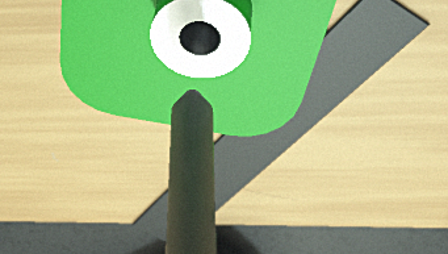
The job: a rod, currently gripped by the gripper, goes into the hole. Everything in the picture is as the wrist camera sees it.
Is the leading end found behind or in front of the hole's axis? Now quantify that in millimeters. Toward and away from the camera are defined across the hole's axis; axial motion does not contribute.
4.7 mm behind
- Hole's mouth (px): [200, 38]
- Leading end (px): [192, 95]
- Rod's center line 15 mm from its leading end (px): [191, 174]
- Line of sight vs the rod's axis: 40.7°
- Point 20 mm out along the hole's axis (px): [186, 135]
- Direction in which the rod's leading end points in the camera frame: [0.05, -0.70, 0.71]
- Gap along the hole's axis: 6.9 mm
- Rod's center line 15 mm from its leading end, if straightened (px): [181, 173]
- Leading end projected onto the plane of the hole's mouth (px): [196, 65]
